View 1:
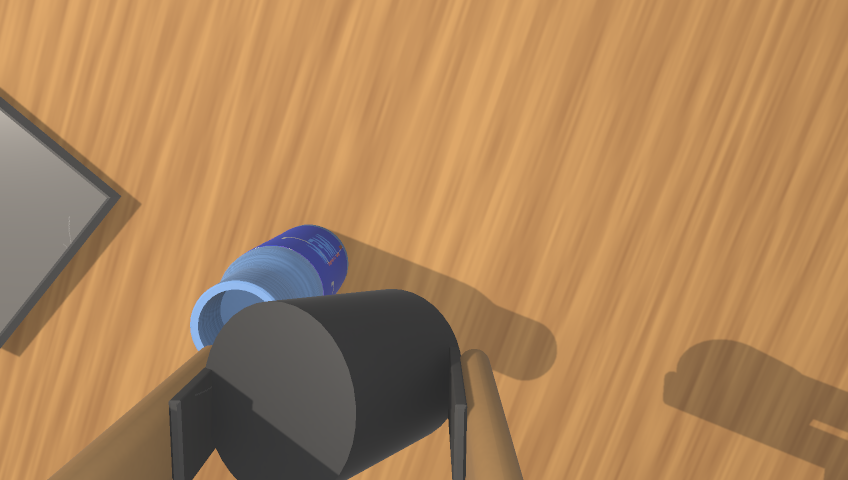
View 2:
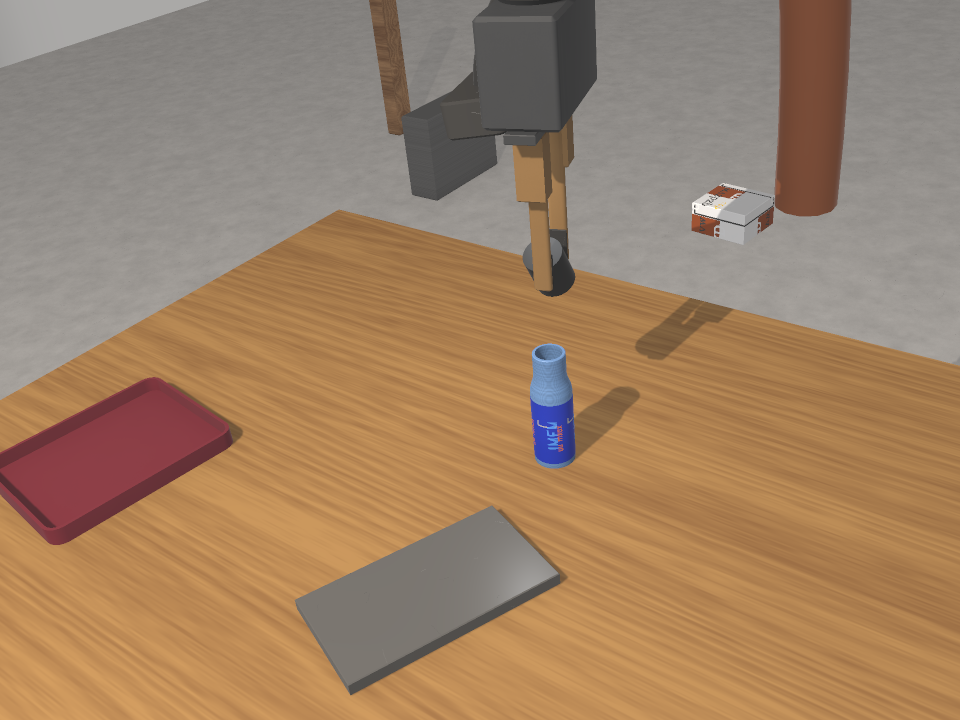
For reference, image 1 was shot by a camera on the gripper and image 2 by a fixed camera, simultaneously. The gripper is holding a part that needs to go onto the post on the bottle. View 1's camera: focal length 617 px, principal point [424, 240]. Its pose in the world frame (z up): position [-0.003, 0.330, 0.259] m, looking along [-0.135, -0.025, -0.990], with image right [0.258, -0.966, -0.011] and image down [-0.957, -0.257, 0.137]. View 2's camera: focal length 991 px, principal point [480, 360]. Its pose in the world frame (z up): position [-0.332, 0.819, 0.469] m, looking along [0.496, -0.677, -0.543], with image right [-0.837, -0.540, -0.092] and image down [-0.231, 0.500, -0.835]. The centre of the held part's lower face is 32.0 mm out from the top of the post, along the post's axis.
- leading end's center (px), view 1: [394, 364]
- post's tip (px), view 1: [237, 328]
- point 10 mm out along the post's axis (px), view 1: [222, 341]
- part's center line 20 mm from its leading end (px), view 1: [322, 386]
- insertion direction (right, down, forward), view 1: [0.01, -0.14, 0.99]
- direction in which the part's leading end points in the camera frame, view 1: [0.48, 0.02, 0.88]
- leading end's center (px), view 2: [556, 280]
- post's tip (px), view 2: [548, 352]
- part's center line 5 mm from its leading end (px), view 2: [553, 275]
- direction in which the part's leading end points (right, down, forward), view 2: [0.35, 0.48, 0.80]
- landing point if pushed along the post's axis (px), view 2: [558, 322]
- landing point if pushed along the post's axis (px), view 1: [403, 316]

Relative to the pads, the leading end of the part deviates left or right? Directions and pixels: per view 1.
right

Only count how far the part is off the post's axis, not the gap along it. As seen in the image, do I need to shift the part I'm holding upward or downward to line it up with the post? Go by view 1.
downward

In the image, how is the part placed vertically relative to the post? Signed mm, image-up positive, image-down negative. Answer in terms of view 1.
+3 mm

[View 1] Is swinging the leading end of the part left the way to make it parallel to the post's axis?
yes

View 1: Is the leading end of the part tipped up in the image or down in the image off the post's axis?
down

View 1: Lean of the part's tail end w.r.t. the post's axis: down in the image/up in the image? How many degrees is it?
8° up

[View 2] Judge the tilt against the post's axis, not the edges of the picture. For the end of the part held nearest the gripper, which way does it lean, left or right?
left

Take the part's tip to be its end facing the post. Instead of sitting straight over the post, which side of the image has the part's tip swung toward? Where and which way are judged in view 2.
Right

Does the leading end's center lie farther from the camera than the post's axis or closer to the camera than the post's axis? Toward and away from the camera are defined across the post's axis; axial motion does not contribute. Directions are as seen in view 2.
farther

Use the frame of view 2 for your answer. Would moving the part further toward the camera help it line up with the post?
Yes
